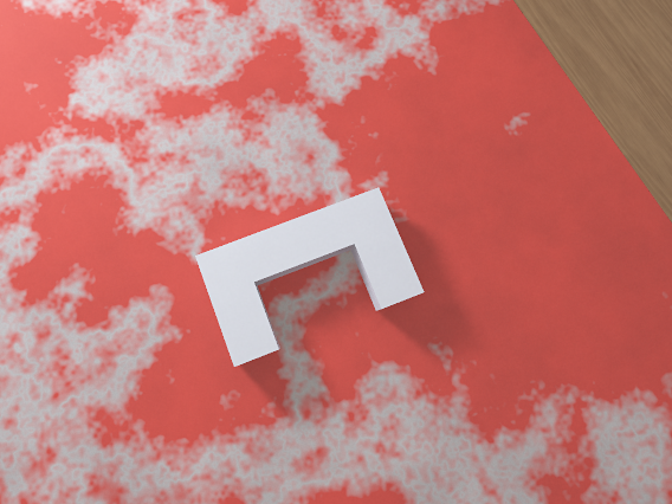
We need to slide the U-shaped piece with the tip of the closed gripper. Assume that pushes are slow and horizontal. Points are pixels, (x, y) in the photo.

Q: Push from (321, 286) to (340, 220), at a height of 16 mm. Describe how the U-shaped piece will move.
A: It slides, and turns counterclockwise by about 15° (seen from above).
